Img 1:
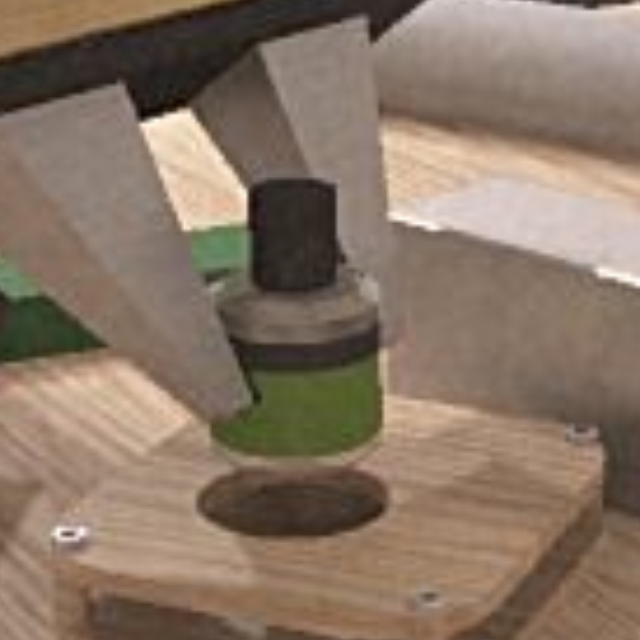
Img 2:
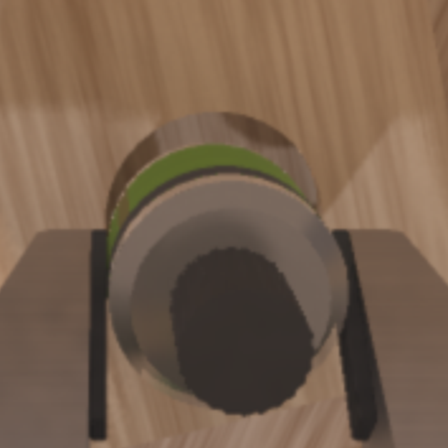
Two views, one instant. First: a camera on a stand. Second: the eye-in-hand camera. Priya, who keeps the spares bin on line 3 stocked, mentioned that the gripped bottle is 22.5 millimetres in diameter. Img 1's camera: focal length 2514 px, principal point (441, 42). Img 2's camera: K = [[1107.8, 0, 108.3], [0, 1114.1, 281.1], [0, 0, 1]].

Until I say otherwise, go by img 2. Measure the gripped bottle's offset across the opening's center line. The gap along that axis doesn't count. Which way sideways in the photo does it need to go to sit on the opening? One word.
right

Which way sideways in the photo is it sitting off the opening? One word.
left
